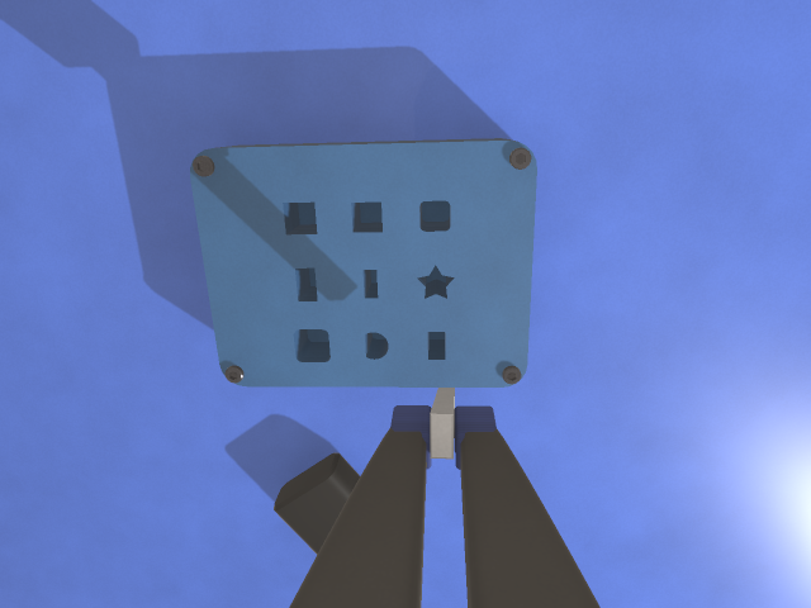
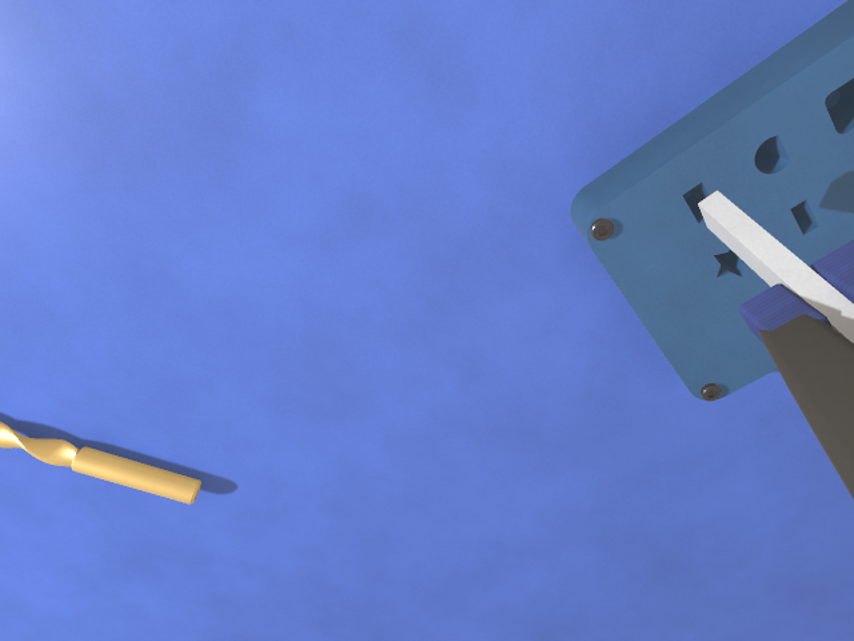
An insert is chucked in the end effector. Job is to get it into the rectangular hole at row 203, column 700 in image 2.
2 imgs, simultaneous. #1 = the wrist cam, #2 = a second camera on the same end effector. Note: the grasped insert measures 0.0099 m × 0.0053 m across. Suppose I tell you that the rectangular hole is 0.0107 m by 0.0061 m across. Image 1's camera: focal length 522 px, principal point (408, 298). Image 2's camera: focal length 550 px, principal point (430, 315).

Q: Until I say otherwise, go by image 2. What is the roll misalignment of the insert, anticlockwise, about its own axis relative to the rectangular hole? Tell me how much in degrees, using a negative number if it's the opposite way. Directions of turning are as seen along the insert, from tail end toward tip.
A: 0
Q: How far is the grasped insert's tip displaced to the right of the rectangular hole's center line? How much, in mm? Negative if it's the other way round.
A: -8
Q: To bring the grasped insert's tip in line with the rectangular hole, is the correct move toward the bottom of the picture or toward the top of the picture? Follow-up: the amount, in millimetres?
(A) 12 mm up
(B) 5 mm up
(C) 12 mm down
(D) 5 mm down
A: D
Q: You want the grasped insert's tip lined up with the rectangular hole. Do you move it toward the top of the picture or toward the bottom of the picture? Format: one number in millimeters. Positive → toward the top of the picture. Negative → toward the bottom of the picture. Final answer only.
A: -5
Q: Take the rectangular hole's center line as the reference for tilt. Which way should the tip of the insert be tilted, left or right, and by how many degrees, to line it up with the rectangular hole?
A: Right, 14 degrees
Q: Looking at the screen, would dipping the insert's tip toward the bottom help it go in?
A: Yes
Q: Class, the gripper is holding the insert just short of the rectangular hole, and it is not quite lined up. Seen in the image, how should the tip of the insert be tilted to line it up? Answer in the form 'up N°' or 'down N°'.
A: down 16°
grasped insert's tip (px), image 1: (446, 403)
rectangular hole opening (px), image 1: (436, 345)
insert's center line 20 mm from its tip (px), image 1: (445, 413)
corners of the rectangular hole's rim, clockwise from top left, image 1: (427, 331), (445, 331), (445, 359), (428, 359)
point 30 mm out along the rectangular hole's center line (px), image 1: (435, 386)
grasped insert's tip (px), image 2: (711, 208)
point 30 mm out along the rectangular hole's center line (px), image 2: (752, 237)
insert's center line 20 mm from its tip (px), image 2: (764, 256)
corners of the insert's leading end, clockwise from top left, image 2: (696, 202), (716, 189), (725, 214), (706, 226)
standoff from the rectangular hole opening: 24 mm
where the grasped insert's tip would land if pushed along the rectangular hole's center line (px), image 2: (675, 185)
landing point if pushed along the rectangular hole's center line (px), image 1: (446, 369)
